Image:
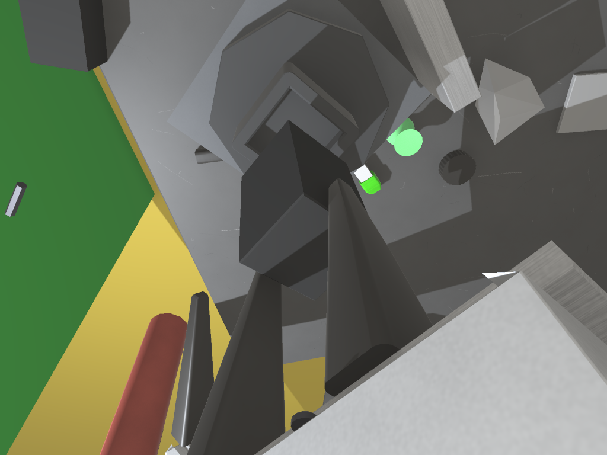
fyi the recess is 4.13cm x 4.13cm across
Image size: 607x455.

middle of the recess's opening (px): [295, 139]
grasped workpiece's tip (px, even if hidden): [294, 169]
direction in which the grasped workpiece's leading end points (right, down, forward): [-0.11, -0.60, 0.79]
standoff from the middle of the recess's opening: 28.6 mm
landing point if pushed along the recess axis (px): [292, 149]
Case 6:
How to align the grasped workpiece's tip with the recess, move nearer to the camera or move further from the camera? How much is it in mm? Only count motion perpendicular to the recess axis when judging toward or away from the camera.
6.3 mm nearer
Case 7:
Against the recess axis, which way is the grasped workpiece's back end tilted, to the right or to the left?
right
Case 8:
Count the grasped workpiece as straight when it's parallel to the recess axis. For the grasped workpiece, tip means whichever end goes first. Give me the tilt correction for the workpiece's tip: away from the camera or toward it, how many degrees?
Away from the camera, 4°
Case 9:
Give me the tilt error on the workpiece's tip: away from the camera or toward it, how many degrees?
Toward the camera, 4°
